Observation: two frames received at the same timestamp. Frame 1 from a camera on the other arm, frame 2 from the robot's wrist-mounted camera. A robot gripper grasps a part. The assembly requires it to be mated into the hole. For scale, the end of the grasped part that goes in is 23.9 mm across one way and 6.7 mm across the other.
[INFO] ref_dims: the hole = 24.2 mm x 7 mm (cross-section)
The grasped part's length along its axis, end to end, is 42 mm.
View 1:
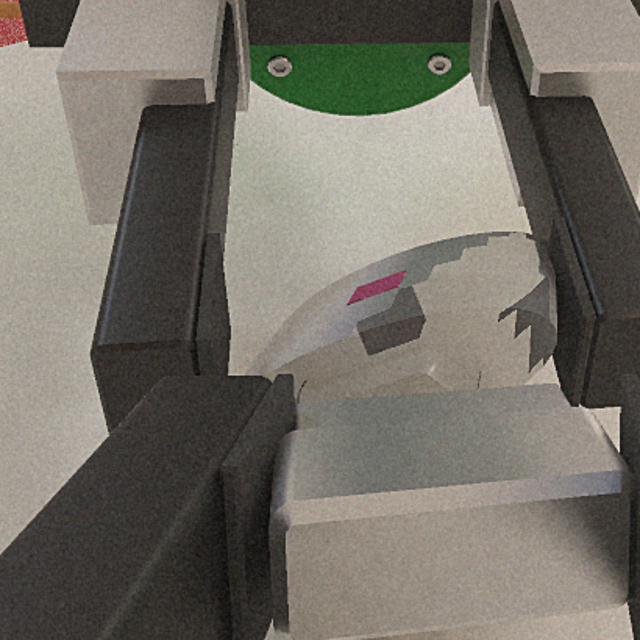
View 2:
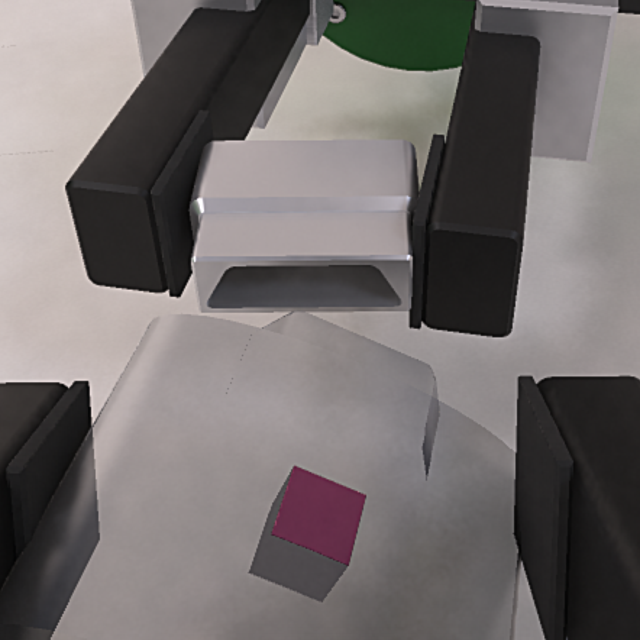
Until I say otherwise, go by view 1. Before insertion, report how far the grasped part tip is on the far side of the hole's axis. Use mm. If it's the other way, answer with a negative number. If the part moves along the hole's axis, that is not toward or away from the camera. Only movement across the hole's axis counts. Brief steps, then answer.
View 1: tip at [363, 421], hole at [430, 434]
View 2: tip at [356, 354], hole at [303, 286]
Let g be the gap along the axis, d the offset away from view 1's camera, and s the offset to the right in view 1
s ≈ -6.6 mm
In view 1 it looks 3.4 mm out along the axis: 0.43 g - 0.9 d - 0.07 s = 3.4
In view 2 it looks 7.4 mm out along the axis: 0.68 g + 0.73 d - 0.04 s = 7.4
Solving: g = 9.3 mm, d = 1.2 mm
Final answer: 1.2
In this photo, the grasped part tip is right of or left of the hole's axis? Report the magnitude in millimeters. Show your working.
Tip at [363, 421], hole at [430, 434]
Gap along the axis ≈ 9.2 mm
Pushed straight in, it lands at [367, 459]
Its miss has a component of 66.7 px left
Scale that way ≈ 10.04 px/mm
Offset = 66.7 / 10.04 = 6.6 mm
Final answer: Left, 6.6 mm
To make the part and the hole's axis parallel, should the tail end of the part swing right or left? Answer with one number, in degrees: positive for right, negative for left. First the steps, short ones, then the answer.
Tip at [363, 421]
30 mm back along its center line: [402, 327]
If it were straight, that would be at [354, 330]
The difference has a component of 47.9 px right
At about 7.33 px/mm, that's 47.9 / 7.33 = 6.5 mm
Its tail end leans asin(6.5 / 30) = 13° that way, so its tip points left
Final answer: -13
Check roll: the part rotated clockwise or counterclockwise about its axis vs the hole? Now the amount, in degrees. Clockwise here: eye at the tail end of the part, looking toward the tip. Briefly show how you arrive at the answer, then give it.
Across its tip, its midline runs from [271, 453] to [457, 388]
Matched to the hole, that would run from [263, 419] to [463, 422]
So it's rolled about 21° clockwise
Final answer: Clockwise, 21 deg
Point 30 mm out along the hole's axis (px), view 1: [405, 335]
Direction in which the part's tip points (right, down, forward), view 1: [-0.03, 0.19, -0.98]
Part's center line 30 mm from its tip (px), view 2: [283, 591]
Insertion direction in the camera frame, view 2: [-0.02, -0.62, 0.79]
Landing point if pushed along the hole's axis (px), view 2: [356, 298]
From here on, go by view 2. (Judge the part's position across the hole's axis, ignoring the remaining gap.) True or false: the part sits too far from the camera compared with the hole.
True
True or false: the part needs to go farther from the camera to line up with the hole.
False
